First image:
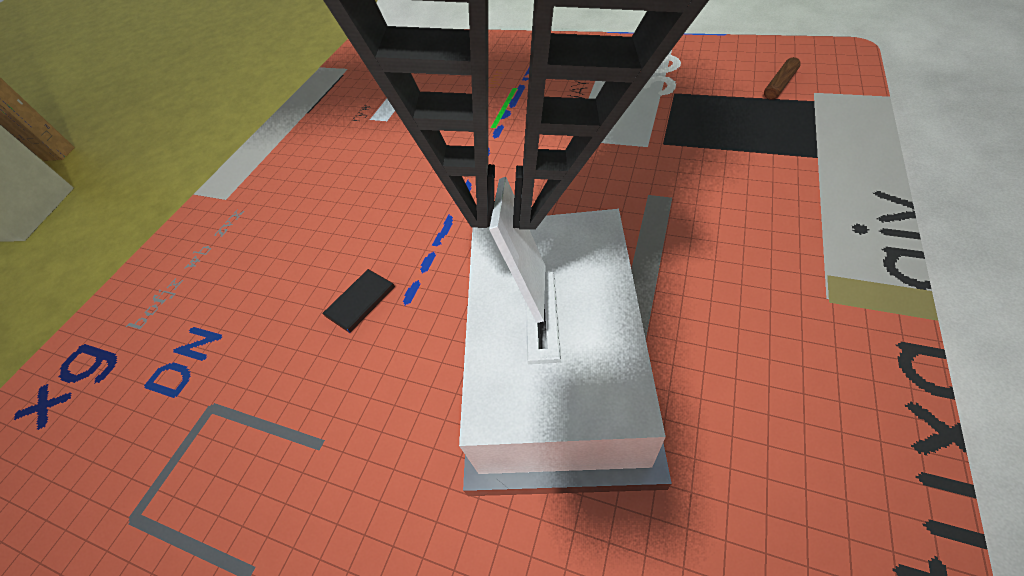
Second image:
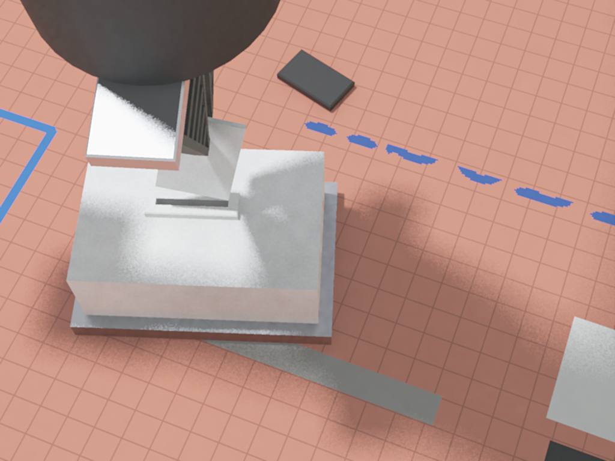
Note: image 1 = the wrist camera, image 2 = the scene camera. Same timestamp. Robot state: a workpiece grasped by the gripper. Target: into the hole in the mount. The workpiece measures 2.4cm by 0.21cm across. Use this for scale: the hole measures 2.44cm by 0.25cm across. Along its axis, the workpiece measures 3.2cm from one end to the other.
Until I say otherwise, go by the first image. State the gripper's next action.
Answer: Tilt the workpiece's top 14 degrees right and 15 degrees toward the camera, pivoting on its lower end. Shift the workpiece 0.9 mm left and 1.2 mm toward the camera. Then slide it straight in.
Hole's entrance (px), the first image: (541, 312)
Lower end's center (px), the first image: (541, 293)
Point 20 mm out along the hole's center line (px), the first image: (535, 271)
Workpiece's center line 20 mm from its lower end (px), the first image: (515, 238)
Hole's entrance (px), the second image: (192, 202)
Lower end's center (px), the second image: (192, 191)
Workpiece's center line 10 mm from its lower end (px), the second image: (196, 170)
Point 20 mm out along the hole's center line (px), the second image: (184, 170)
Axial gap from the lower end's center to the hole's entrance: 8.4 mm
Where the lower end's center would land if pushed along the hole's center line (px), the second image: (195, 204)
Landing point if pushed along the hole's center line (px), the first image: (543, 309)
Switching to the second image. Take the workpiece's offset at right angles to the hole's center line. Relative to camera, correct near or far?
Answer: Far
